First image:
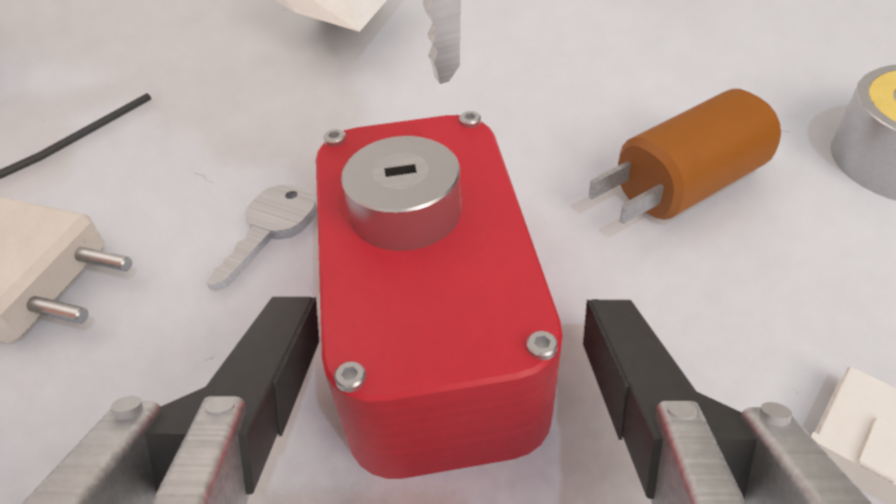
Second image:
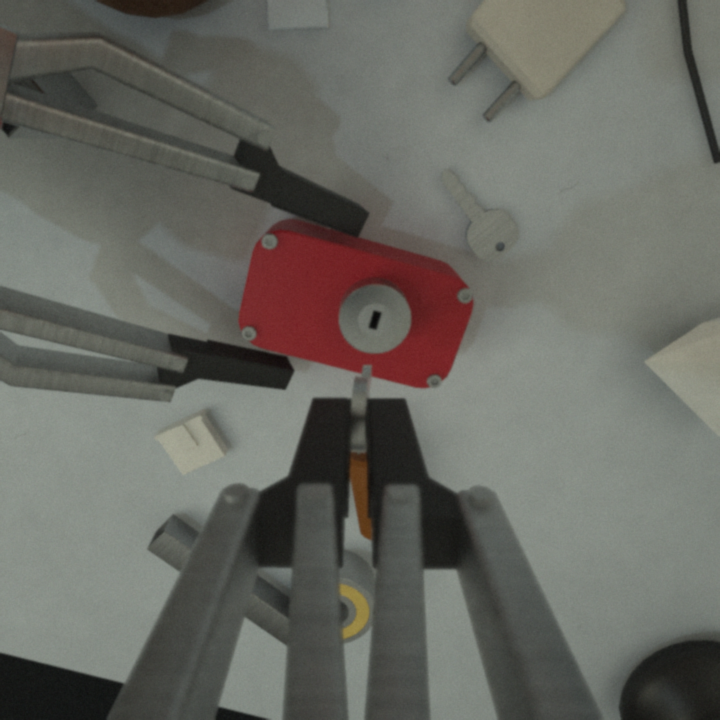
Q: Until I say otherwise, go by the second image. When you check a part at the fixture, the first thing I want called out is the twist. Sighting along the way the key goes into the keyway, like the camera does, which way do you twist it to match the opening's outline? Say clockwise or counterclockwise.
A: clockwise

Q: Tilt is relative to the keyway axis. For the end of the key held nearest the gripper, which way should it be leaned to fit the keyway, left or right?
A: right

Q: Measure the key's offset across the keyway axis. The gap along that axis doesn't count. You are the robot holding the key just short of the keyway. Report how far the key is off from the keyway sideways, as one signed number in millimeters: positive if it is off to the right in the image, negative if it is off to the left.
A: -4.4 mm

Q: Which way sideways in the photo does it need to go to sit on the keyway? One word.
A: right

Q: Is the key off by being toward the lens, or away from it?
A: Away from the lens, 9.5 mm.

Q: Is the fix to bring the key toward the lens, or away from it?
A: Toward the lens, 9.5 mm.

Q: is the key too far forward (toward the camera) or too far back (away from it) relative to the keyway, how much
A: too far back, 9.5 mm
